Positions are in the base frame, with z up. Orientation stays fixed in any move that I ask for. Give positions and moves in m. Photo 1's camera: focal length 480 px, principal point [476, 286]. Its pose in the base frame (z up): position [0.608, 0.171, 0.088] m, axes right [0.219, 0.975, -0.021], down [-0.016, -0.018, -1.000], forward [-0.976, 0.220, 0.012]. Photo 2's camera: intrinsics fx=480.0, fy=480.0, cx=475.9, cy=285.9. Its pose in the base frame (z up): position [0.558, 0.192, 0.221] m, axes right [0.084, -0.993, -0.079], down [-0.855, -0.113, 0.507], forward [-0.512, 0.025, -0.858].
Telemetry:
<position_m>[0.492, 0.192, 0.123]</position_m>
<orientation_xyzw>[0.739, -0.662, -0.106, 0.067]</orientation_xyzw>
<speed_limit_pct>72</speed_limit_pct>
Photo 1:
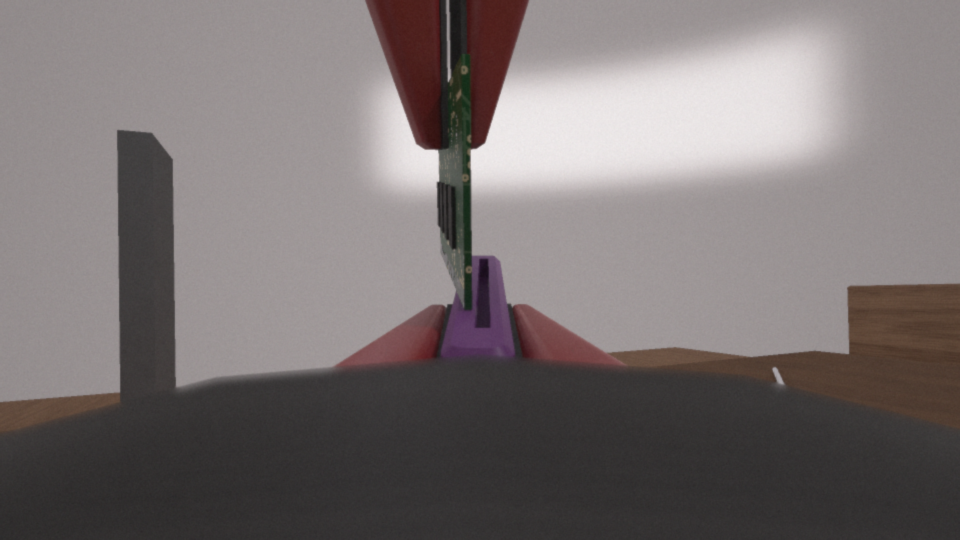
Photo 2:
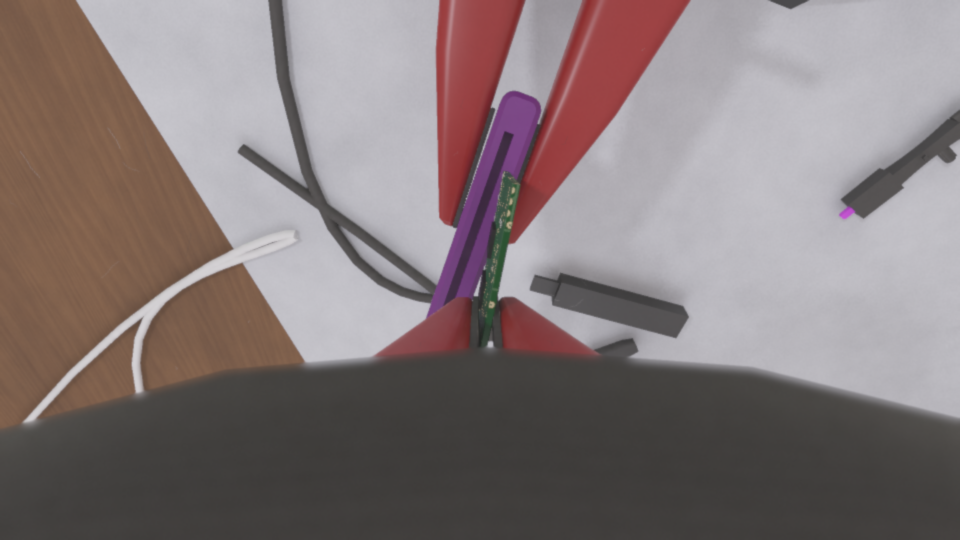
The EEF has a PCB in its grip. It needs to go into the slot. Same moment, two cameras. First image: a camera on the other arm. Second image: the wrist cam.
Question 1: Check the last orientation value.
[0.739, -0.662, -0.106, 0.067]

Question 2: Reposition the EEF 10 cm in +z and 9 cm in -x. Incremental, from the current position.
[-0.090, 0.000, 0.100]

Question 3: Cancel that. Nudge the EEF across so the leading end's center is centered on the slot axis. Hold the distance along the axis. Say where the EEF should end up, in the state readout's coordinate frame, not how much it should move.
[0.503, 0.198, 0.121]
